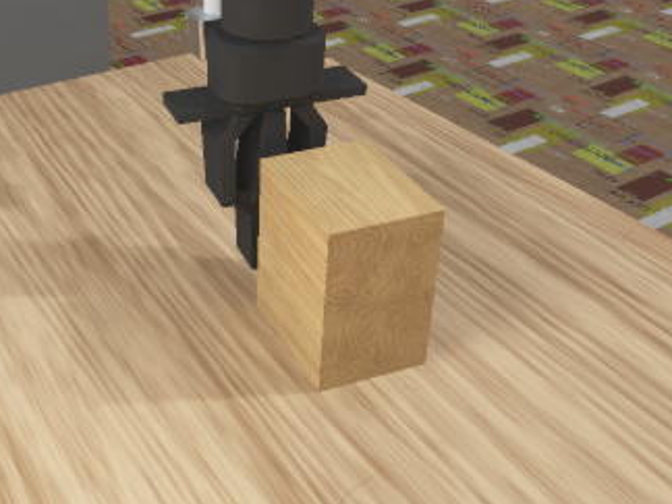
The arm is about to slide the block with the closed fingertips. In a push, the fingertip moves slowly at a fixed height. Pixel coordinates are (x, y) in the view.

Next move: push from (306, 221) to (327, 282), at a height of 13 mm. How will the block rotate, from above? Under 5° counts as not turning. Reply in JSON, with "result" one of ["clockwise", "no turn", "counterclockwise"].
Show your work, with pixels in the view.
In the view, it goes mostly down.
The center of mass is at (342, 260). Projected to the push's height, it's at (338, 310).
The push's line passes through the center of mass.
Pushing down, through the center of mass, slides it with almost no turn.
Answer: {"result": "no turn"}
